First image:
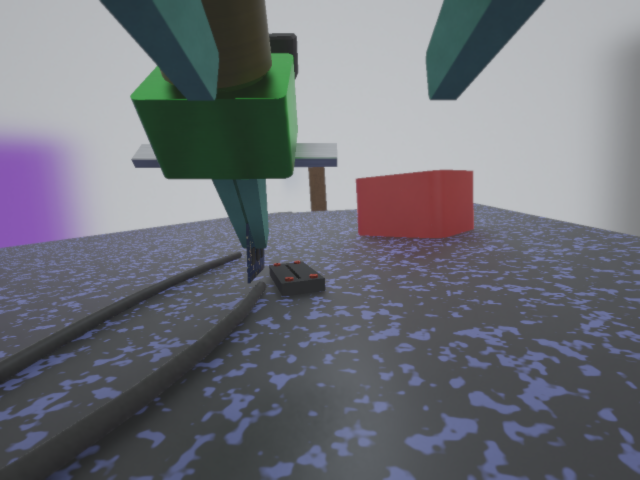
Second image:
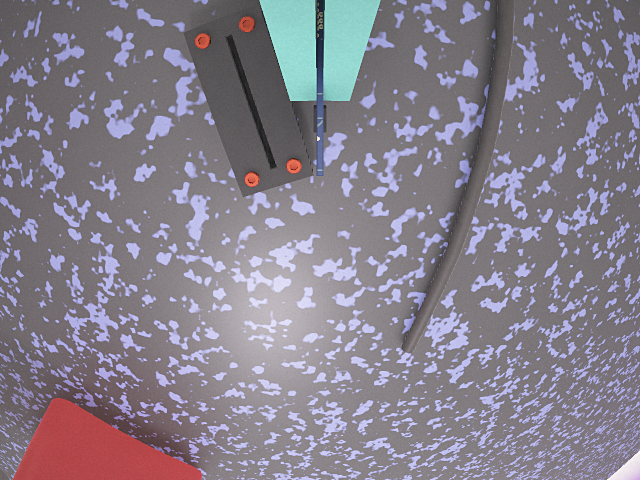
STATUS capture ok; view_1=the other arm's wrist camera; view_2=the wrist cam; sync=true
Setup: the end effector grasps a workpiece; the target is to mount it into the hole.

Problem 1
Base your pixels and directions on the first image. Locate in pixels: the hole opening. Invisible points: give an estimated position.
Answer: [292, 271]
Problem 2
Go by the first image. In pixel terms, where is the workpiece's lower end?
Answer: [257, 274]
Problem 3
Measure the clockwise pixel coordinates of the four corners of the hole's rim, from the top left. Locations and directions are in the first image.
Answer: [285, 265], [287, 264], [301, 278], [298, 278]
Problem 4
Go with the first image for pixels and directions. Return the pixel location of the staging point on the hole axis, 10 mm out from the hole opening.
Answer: [291, 256]
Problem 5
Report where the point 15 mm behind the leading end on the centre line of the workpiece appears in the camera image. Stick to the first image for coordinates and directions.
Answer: [256, 252]
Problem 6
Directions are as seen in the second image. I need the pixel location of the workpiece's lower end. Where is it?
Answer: [320, 75]
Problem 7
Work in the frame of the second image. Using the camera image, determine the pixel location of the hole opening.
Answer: [251, 102]
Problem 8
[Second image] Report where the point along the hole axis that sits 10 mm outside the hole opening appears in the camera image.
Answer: [247, 104]
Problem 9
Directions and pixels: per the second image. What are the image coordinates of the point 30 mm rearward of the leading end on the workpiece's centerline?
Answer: [320, 77]
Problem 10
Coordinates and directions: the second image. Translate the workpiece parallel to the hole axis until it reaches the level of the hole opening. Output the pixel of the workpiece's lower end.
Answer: [319, 75]
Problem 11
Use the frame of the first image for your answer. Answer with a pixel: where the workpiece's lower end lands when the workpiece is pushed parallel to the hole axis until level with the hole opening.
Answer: [257, 275]
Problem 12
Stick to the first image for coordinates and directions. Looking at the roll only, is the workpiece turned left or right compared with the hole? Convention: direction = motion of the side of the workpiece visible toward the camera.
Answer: left
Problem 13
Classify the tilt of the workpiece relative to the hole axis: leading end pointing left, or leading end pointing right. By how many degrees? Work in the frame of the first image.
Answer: left, 3.4 degrees
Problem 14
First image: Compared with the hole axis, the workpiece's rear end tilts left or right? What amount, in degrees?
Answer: right, 3.4 degrees
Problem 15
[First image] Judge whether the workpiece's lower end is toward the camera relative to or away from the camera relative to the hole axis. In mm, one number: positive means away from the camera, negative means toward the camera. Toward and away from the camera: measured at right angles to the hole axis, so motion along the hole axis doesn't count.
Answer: -5
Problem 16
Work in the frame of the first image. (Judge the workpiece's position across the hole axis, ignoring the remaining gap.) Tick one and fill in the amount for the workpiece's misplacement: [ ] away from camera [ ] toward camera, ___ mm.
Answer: Toward camera, 5 mm
